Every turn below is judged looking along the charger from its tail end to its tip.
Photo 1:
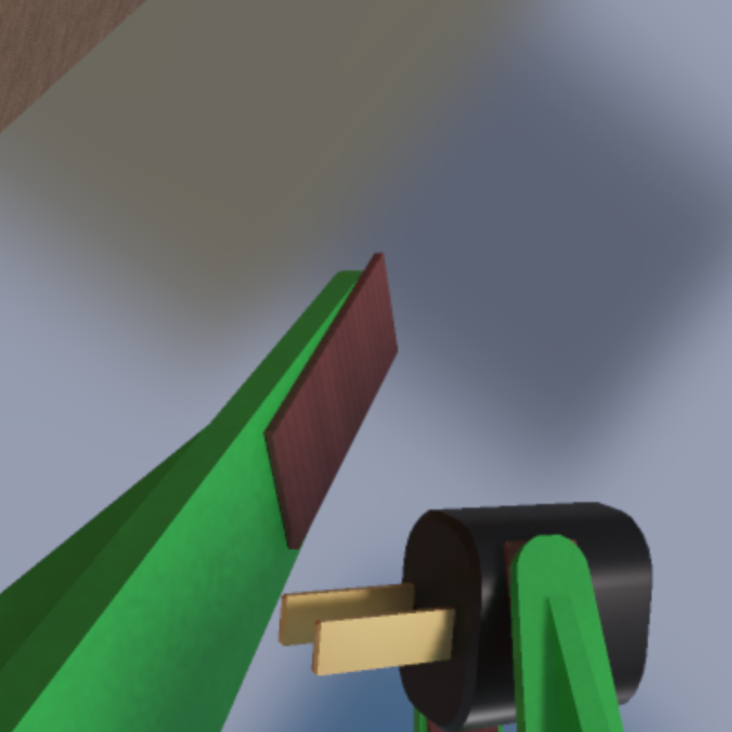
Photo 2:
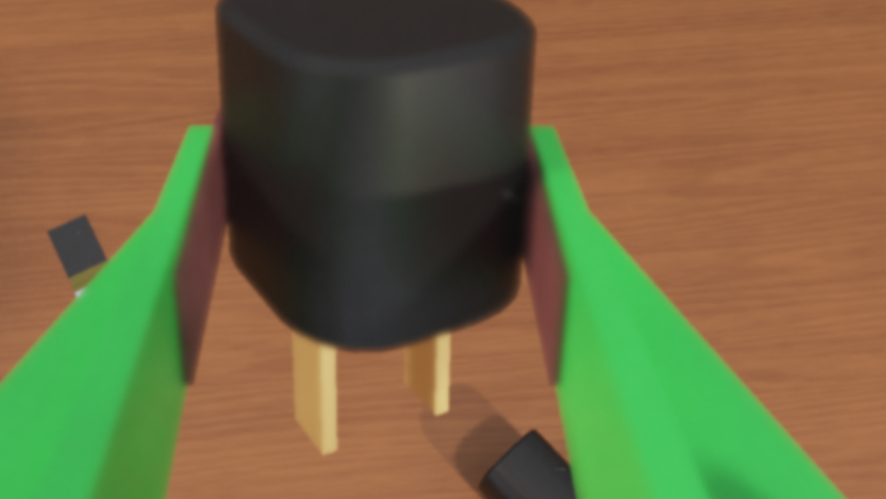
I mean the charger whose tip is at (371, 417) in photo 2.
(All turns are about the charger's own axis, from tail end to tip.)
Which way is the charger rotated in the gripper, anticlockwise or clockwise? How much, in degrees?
28° anticlockwise
